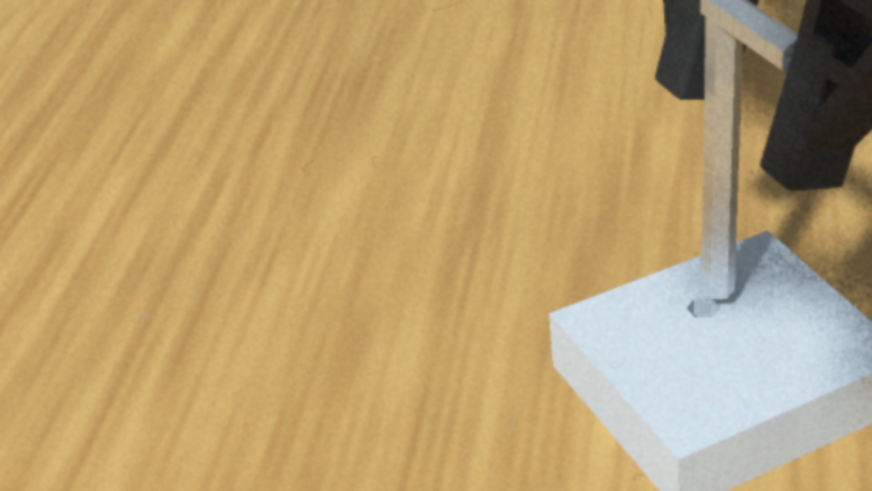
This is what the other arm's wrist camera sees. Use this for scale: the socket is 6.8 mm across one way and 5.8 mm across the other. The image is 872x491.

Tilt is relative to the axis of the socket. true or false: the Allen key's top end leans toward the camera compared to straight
false
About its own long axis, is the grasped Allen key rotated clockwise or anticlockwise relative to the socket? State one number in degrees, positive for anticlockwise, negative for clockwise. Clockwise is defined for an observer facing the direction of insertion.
0
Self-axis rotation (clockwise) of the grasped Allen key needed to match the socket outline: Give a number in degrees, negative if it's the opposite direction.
0
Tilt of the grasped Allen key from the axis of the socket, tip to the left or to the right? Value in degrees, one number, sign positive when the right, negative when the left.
-1
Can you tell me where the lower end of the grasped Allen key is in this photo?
[717, 291]
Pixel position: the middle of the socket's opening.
[703, 307]
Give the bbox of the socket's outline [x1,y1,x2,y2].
[687, 298, 719, 317]
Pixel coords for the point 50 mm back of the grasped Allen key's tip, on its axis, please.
[723, 57]
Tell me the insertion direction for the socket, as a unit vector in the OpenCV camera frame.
[0.00, 0.78, 0.63]
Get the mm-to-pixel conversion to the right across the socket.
5.2
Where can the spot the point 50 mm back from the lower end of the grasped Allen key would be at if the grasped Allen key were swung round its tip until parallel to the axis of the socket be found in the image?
[720, 62]
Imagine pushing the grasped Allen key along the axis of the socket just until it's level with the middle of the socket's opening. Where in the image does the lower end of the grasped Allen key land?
[717, 306]
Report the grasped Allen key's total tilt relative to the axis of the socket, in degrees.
2°
